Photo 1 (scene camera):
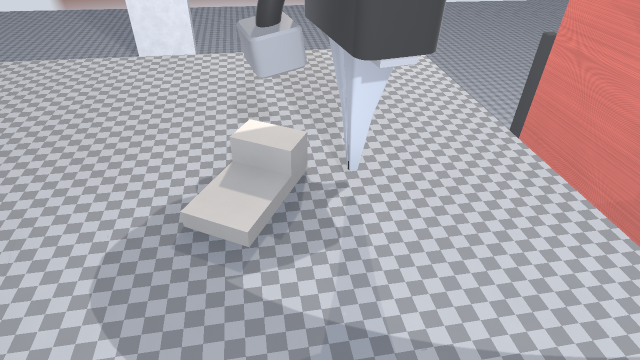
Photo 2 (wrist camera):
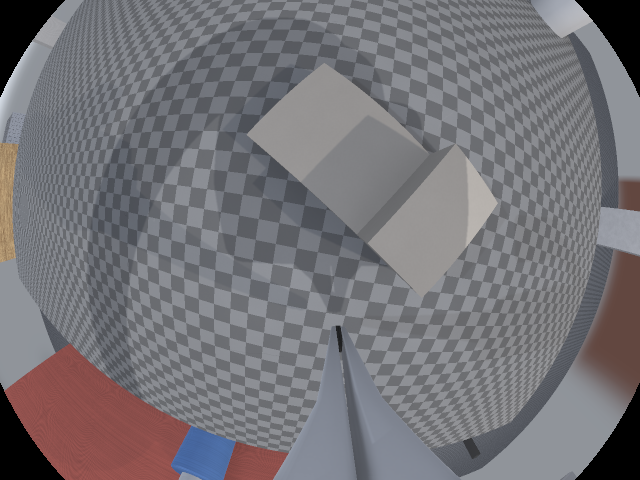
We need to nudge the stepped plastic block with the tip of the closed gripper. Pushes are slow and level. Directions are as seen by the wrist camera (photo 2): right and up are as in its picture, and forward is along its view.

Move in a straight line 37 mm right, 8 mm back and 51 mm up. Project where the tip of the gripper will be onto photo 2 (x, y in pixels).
(418, 227)

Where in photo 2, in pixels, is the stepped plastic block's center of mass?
(385, 181)

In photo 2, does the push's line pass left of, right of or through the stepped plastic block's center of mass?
Right of it

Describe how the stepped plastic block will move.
It slides, and turns counterclockwise by about 25° (seen from above).

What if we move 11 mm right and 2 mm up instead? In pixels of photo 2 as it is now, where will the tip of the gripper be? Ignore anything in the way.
(359, 325)

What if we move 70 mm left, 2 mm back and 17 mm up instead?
(202, 294)

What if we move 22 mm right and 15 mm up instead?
(381, 302)
